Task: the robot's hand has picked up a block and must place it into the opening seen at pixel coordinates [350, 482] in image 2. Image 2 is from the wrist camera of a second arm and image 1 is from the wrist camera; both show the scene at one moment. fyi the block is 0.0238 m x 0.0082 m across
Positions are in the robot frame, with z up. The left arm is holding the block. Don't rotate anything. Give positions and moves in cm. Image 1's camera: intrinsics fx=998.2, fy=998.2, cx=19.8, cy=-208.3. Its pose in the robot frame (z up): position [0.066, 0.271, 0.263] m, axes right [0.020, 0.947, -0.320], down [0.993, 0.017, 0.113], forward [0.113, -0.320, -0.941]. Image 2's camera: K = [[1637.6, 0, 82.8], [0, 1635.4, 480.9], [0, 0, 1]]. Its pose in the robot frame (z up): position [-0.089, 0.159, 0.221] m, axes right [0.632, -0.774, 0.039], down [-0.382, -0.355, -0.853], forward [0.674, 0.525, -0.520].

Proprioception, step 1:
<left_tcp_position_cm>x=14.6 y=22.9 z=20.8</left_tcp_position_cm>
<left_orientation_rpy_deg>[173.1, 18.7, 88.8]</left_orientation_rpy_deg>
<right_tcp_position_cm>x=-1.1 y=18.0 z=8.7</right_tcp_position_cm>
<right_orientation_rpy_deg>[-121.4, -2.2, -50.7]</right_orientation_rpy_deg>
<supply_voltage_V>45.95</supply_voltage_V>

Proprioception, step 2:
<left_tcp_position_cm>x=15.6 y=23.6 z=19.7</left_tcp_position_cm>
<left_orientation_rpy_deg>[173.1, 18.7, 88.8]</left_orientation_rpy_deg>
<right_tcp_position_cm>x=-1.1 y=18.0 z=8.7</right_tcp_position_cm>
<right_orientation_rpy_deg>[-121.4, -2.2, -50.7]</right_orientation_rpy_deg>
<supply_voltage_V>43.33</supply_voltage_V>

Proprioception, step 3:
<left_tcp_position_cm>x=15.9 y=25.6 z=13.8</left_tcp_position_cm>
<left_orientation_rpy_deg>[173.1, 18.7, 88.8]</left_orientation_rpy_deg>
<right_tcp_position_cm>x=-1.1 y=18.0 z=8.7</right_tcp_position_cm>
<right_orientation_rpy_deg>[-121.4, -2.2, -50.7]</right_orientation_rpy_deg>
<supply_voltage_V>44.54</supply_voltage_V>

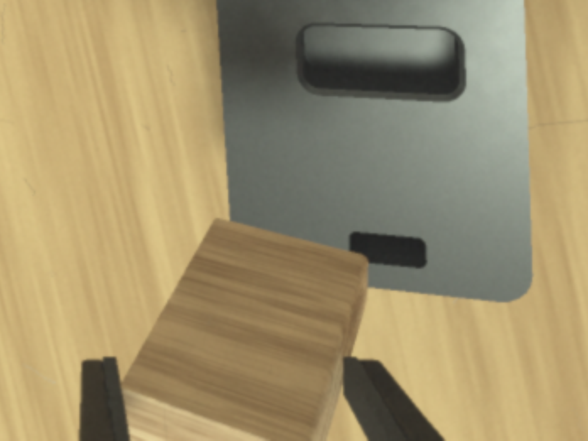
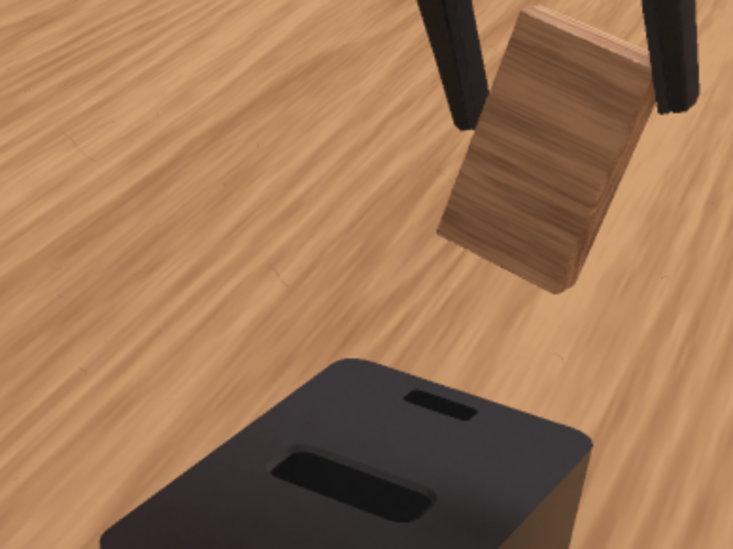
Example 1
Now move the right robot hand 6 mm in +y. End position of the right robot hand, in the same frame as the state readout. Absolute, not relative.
x=-1.1 y=18.6 z=8.7

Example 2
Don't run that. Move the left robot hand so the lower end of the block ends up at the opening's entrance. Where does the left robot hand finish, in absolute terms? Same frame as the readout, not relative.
x=14.2 y=27.0 z=9.6
